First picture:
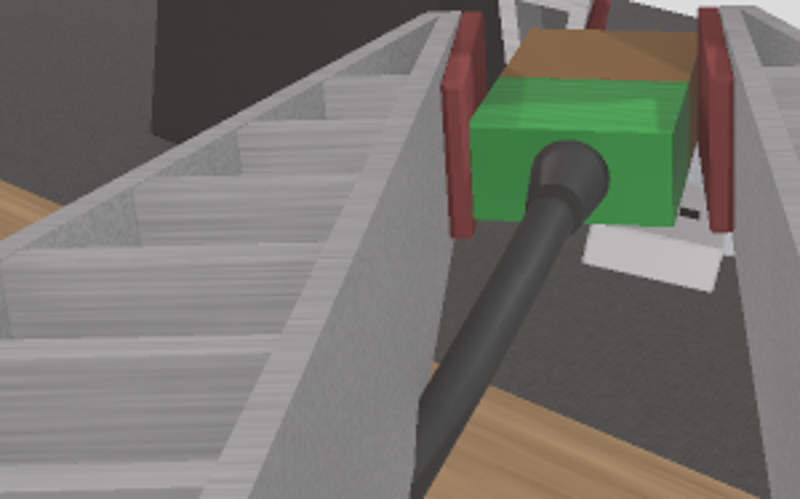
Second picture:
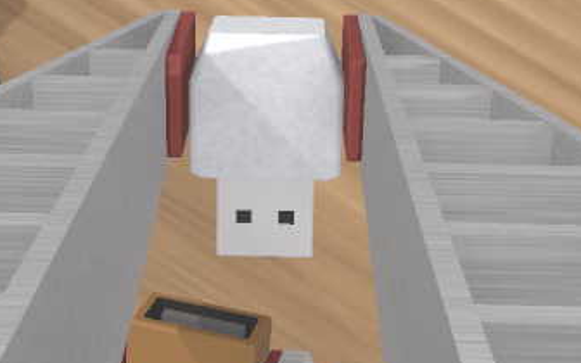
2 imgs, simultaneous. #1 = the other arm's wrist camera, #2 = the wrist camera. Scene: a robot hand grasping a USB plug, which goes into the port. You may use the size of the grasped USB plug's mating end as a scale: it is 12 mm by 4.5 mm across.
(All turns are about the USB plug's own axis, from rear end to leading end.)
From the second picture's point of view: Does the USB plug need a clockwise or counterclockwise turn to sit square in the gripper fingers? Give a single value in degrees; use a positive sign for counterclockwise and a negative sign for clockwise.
0
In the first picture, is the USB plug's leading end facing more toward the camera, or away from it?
toward
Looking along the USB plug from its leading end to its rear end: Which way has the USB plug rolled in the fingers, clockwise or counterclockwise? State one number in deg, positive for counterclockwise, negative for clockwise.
0
